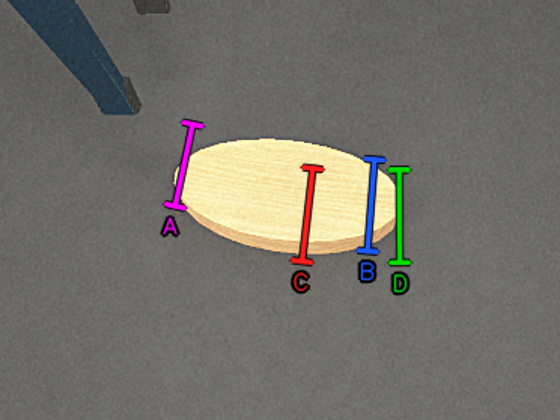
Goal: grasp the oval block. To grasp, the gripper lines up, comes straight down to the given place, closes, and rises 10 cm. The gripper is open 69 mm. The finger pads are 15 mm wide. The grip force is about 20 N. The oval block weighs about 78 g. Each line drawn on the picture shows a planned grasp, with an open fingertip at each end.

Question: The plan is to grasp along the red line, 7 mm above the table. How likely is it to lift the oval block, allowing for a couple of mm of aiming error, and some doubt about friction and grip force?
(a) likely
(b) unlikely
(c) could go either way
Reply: b
